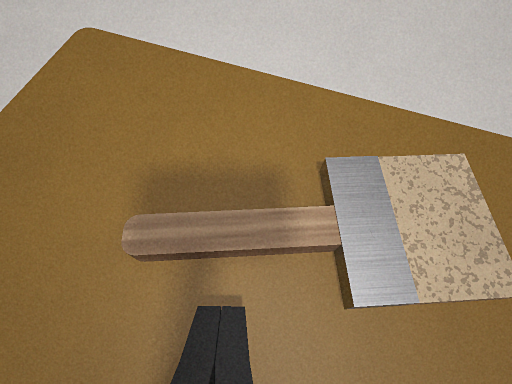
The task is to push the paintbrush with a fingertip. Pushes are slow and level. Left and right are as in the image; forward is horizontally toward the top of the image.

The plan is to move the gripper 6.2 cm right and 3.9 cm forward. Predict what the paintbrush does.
It slides along with almost no turn.

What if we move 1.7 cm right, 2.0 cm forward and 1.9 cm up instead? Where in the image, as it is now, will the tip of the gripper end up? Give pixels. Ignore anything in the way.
[268, 257]

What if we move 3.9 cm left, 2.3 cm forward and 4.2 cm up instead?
[80, 226]

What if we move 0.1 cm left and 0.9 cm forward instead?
[221, 295]
